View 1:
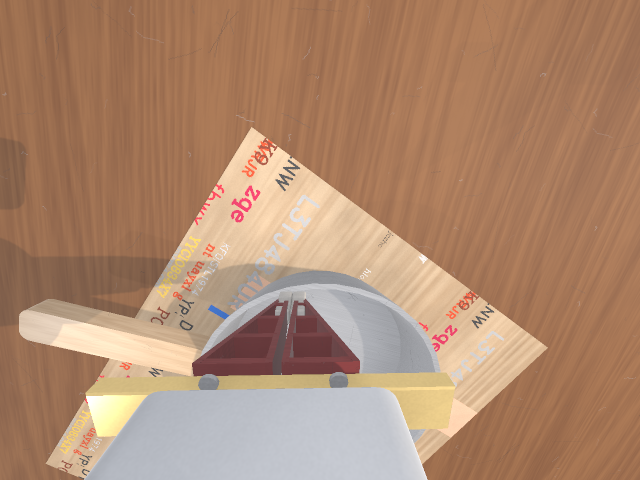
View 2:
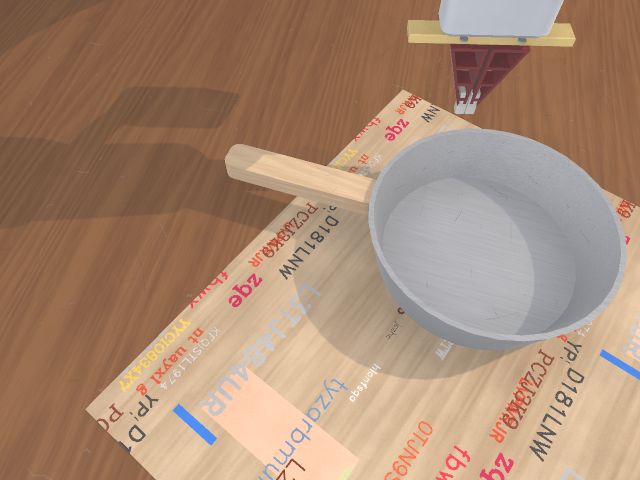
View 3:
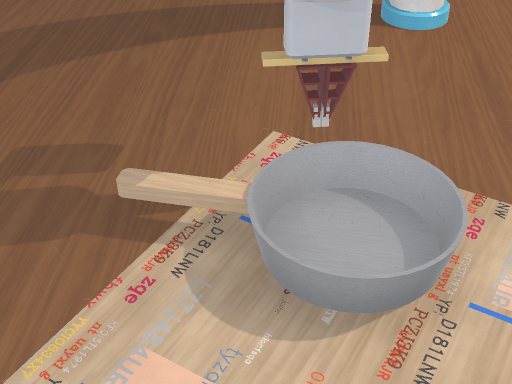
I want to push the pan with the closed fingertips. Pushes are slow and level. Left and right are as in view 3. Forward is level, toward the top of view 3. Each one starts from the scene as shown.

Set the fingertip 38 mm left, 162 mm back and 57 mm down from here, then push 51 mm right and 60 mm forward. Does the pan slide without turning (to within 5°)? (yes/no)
no

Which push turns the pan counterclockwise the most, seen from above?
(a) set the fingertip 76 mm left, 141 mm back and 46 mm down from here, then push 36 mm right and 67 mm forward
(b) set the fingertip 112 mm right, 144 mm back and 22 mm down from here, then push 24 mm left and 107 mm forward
(b)

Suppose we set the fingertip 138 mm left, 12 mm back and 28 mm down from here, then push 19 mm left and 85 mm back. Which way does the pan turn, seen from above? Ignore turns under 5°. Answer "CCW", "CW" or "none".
CCW

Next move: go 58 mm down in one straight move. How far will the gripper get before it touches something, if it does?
About 18 mm

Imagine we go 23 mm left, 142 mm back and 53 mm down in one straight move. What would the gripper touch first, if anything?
The pan

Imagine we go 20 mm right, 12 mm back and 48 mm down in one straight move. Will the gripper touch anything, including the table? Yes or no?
Yes
